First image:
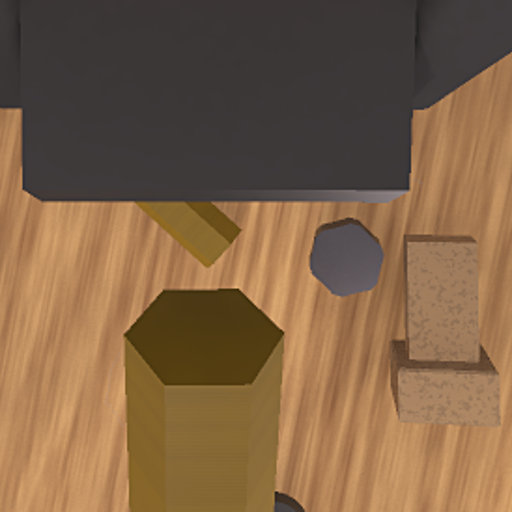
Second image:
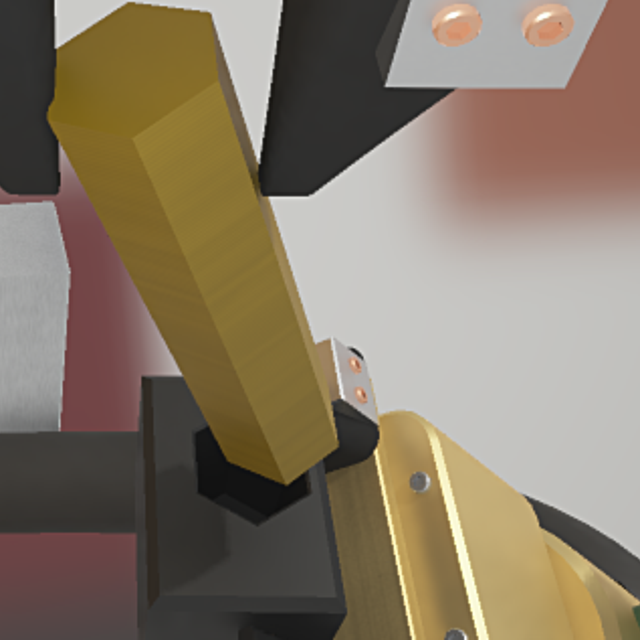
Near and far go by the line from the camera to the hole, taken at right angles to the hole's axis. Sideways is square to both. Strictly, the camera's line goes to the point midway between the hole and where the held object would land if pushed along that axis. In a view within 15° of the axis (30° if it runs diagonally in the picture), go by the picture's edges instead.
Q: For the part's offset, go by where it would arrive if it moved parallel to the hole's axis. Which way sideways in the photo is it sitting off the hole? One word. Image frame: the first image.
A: right
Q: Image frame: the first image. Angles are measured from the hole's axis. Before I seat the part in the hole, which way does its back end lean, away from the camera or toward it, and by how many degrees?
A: Away from the camera, by 18 degrees.
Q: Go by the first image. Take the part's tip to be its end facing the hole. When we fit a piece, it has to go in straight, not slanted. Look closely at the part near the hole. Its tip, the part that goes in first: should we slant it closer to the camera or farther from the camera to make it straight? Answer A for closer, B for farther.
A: B
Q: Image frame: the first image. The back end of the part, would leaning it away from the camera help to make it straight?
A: No
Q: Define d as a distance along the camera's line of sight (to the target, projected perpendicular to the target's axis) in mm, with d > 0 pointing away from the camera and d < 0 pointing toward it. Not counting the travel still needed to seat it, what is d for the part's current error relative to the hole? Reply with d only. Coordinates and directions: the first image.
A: -2.0
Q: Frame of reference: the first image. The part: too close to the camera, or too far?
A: Too close
